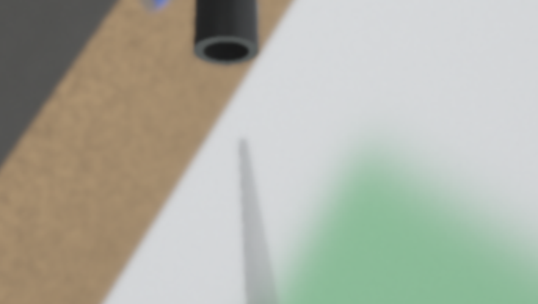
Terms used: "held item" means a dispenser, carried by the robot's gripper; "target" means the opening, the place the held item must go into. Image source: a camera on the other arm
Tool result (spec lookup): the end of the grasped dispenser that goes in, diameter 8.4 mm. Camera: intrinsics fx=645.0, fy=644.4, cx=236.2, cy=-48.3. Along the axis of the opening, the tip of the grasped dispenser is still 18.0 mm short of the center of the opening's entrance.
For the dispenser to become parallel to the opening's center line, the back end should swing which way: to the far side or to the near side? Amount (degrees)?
4.3° to the far side
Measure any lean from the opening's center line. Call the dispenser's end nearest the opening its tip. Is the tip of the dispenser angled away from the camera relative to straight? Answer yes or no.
yes
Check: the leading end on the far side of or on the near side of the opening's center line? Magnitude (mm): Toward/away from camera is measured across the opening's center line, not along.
3.7 mm to the near side
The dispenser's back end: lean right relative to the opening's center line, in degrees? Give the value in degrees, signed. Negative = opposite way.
6.0
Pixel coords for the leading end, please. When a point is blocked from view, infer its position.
[243, 139]
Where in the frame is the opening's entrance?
[226, 51]
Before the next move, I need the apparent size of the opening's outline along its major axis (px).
47
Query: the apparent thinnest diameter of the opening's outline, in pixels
20
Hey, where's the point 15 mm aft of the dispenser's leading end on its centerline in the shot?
[253, 232]
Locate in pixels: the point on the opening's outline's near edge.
[225, 41]
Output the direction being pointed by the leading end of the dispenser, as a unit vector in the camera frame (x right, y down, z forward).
[-0.11, -0.78, 0.62]
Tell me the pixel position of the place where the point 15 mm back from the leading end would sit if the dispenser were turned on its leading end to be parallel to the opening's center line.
[243, 234]
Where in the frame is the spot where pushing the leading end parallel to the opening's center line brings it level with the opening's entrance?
[242, 42]
